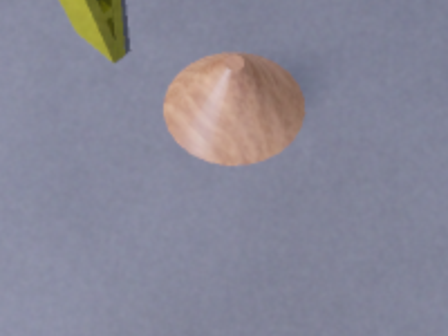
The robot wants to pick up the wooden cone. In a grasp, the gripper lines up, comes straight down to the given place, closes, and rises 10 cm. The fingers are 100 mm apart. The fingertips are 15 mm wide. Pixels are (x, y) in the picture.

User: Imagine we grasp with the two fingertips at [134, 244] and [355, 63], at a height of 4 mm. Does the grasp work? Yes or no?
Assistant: No
